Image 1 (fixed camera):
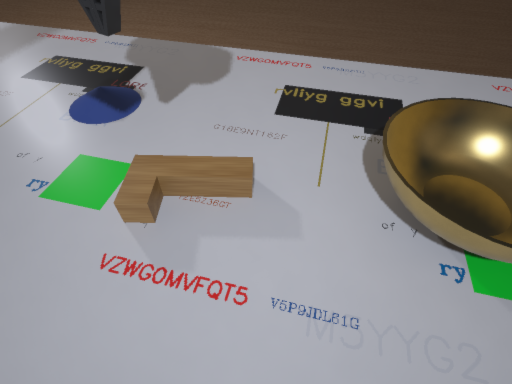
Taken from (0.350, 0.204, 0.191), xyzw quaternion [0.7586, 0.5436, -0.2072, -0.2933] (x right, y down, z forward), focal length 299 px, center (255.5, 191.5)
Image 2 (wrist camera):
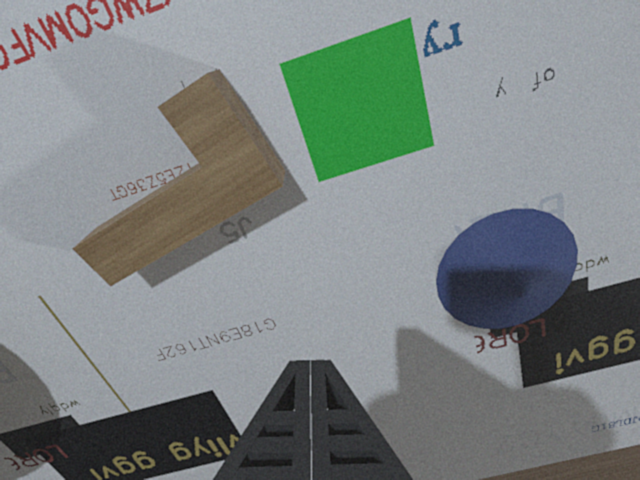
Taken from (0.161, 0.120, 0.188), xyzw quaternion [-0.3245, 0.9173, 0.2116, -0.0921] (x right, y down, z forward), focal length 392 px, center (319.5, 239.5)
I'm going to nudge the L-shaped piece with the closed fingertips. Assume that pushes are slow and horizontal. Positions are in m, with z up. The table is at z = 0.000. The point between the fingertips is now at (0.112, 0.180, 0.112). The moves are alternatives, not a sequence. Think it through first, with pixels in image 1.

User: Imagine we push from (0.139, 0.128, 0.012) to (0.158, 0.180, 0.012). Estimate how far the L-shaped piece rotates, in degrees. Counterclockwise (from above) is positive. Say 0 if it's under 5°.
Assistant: Center of mass: (182, 181)
Path: (86, 179) to (153, 181)
Looking along the push, its line passes 0.001 m right of the center of mass.
That leaves almost no lever to turn it.
Answer: 0

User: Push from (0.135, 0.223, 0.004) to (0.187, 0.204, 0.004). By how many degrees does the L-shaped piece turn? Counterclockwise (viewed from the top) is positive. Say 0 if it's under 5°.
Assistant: Center of mass: (182, 181)
Path: (200, 159) to (189, 205)
Looking along the push, its line passes 0.008 m left of the center of mass.
Pushing on the left turns it clockwise.
Answer: -33

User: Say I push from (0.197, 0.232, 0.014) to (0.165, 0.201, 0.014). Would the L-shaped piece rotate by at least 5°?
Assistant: Center of mass: (182, 181)
Path: (225, 197) to (179, 178)
The line of the push goes through the center of mass.
The fingertip meets that side 64° from head-on, so it slides along it, and the force ends up right of the center of mass.
That turns it counterclockwise.
Answer: Yes.

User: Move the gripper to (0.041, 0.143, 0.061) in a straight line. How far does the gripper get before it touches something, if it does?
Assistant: Path of the gripper's tip: (109, 32) to (87, 67)
Height above the table: 0.112 m to 0.061 m
Nothing is in the way.
Answer: All the way

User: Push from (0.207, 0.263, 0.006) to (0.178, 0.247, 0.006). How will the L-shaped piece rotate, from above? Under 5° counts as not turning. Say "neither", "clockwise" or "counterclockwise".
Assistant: Center of mass: (182, 181)
Path: (266, 204) to (238, 183)
Looking along the push, its line passes 0.034 m right of the center of mass.
Pushing on the right turns it counterclockwise.
Answer: counterclockwise

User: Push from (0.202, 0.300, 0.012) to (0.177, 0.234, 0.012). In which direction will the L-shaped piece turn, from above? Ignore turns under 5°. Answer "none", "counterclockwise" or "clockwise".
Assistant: Center of mass: (182, 181)
Path: (307, 183) to (222, 181)
The line of the push goes through the center of mass.
That leaves almost no lever to turn it.
Answer: none

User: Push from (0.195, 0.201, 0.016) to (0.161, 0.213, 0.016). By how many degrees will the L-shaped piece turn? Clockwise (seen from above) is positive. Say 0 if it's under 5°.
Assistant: Center of mass: (182, 181)
Path: (185, 203) to (193, 171)
Looking along the push, its line passes 0.008 m right of the center of mass.
Pushing on the right turns it counterclockwise.
Answer: -17

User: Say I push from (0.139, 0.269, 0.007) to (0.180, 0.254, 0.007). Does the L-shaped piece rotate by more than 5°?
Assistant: Center of mass: (182, 181)
Path: (248, 149) to (245, 182)
Looking along the push, its line passes 0.053 m left of the center of mass.
Pushing on the left turns it clockwise.
Answer: Yes
